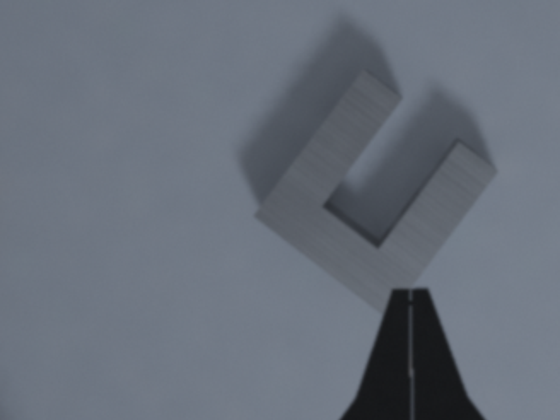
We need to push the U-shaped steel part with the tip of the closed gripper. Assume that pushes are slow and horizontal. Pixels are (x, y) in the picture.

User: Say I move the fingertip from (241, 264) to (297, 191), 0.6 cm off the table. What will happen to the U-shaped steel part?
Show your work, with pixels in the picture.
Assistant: In the picture, it goes mostly up.
The center of mass is at (369, 198).
The push's line passes left of the center of mass.
Pushing up, left of the center of mass, turns it clockwise.
Answer: It slides, and turns clockwise by about 15° (seen from above).
